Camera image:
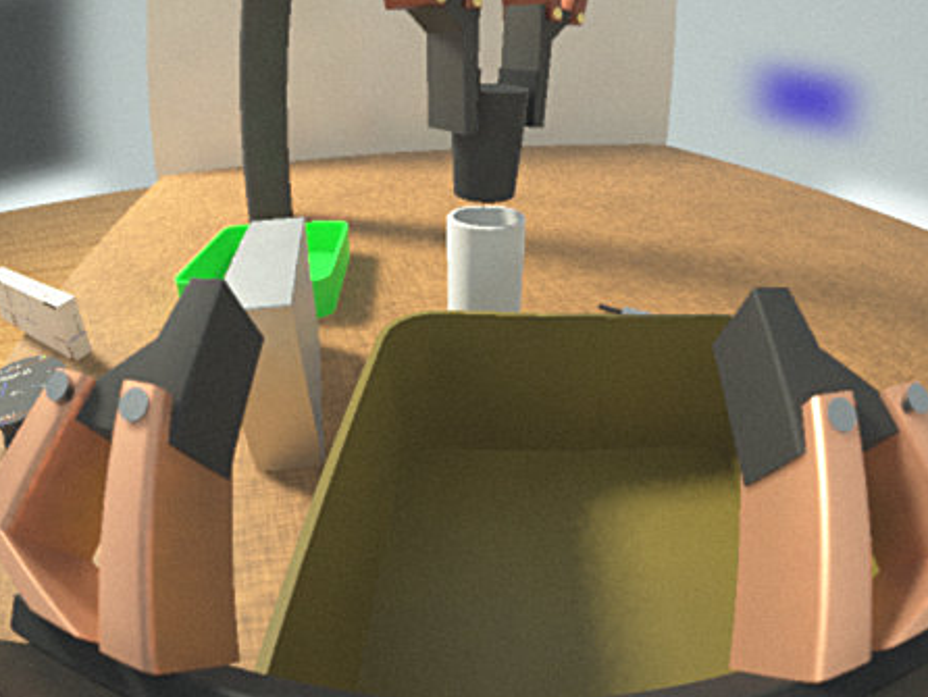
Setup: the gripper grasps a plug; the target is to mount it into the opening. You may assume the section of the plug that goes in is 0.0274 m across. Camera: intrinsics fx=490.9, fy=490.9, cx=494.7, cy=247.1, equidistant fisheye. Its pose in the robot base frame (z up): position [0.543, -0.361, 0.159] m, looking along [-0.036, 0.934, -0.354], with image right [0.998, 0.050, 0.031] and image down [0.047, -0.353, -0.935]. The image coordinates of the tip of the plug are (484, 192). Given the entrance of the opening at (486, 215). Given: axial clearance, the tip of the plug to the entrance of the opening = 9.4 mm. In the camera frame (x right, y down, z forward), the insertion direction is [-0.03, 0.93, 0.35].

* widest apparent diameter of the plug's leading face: 61 px
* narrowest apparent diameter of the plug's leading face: 20 px
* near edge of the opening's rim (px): (486, 226)
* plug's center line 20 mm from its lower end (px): (486, 144)
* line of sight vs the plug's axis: 71°
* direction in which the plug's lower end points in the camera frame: [-0.06, 0.90, 0.43]
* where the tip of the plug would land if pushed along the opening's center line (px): (483, 215)
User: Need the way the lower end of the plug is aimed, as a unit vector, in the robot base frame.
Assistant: [-0.03, 0.08, -1.00]
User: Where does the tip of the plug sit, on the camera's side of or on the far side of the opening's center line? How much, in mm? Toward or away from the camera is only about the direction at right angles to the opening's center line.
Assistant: Hard to tell from this view: somewhere between 8.0 mm to the camera's side and 4.0 mm to the far side. A closer look or another angle would help.
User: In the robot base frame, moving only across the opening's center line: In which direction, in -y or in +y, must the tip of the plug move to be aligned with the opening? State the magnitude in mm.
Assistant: Can't tell exactly from this view: probably between 10.0 mm -y and 3.0 mm +y. I'd look again from closer, or from another side.
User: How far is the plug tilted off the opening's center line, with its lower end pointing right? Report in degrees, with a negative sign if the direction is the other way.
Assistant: -2
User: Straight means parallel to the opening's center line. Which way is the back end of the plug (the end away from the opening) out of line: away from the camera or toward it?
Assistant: Toward it
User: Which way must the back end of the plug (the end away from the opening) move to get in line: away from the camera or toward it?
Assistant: Away from the camera
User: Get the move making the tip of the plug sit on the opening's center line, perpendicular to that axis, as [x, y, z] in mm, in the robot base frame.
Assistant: [1.3, -1.0, 0.0]
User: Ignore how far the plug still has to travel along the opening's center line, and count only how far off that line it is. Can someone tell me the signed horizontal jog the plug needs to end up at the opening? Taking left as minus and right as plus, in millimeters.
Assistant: +1.3 mm
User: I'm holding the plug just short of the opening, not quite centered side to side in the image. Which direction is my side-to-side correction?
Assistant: Rightward.
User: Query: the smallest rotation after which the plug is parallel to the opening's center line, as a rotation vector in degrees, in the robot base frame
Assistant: [-5, -2, 0]
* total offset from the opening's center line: 1.7 mm
